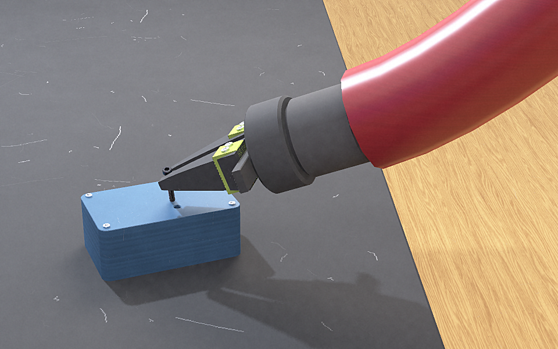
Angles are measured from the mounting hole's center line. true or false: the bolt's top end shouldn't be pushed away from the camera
false

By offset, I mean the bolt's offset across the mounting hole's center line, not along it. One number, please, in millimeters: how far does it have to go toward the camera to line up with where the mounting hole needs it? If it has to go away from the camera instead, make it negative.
+8.8 mm

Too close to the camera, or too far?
Too far.

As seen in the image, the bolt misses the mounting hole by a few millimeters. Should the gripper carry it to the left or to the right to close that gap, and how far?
To the right, 3.0 mm

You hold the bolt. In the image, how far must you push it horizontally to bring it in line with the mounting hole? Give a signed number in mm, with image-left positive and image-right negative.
-3.0 mm

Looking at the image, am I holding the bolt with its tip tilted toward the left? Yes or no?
No

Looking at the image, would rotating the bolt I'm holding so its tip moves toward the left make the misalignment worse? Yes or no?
No

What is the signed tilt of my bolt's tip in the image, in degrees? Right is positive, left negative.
6°
